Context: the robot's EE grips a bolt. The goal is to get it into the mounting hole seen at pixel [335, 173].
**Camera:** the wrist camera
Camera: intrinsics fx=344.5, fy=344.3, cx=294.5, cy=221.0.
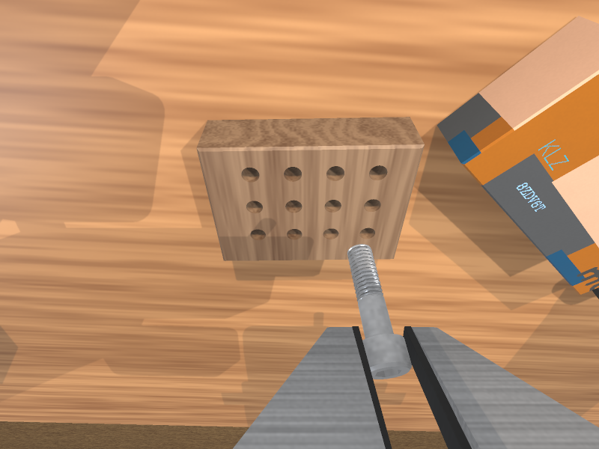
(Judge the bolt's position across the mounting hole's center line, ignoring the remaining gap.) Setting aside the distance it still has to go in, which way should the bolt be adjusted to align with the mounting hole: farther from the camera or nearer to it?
Farther
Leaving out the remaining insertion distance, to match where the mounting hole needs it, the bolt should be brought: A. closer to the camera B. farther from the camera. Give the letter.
B
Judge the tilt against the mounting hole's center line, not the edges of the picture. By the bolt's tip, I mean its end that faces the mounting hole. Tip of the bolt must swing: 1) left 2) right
2
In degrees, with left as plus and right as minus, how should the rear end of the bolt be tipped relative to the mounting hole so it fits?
+3°
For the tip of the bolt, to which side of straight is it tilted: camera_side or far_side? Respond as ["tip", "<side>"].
["tip", "camera_side"]
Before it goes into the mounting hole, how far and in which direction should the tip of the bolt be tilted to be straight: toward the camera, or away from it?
8° away from the camera
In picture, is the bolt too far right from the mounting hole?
Yes
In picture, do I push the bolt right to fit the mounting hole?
No
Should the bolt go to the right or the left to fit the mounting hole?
It should go to the left.
